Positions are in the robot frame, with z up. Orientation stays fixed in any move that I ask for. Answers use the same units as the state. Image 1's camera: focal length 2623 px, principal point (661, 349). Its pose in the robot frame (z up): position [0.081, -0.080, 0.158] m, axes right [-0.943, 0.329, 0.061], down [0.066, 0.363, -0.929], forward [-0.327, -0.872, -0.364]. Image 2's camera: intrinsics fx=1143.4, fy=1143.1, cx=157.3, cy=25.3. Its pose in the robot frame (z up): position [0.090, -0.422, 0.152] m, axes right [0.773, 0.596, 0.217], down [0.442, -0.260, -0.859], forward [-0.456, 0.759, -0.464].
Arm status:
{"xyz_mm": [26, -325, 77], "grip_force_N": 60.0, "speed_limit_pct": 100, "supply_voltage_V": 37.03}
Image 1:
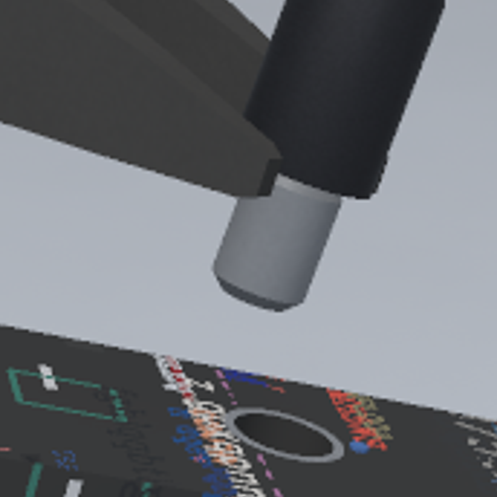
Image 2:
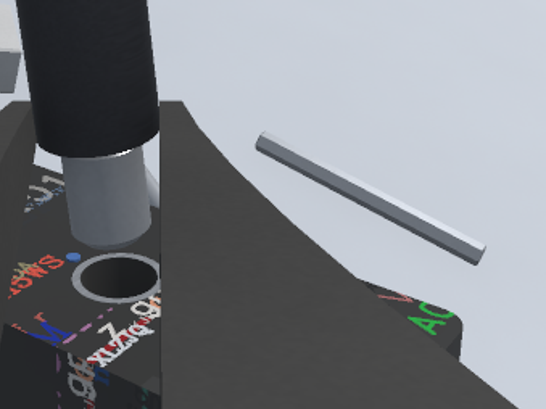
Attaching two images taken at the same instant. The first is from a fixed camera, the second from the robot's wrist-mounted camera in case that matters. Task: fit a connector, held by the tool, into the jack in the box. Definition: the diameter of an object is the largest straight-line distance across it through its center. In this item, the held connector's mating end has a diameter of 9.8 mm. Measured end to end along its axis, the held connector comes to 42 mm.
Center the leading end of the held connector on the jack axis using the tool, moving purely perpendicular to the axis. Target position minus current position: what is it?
[-5, 7, -1]
